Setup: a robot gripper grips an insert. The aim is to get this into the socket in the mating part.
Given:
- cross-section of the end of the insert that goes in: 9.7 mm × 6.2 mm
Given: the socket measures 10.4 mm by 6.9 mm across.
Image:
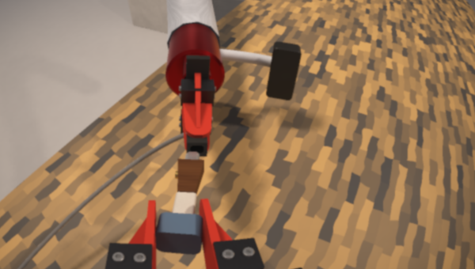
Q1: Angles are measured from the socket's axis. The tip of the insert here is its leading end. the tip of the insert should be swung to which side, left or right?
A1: left
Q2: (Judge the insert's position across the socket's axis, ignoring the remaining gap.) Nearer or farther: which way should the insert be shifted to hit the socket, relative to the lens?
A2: Farther
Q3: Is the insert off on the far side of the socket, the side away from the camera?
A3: No
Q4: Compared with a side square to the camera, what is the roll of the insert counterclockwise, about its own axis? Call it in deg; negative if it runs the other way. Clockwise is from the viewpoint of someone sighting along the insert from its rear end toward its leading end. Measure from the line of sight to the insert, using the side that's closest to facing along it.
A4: 8
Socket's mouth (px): (196, 149)
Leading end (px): (192, 154)
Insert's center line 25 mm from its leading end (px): (189, 176)
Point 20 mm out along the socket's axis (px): (197, 165)
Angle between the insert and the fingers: 11°
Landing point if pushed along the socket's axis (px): (192, 146)
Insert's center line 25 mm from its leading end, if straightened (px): (193, 175)
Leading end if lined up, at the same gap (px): (197, 157)
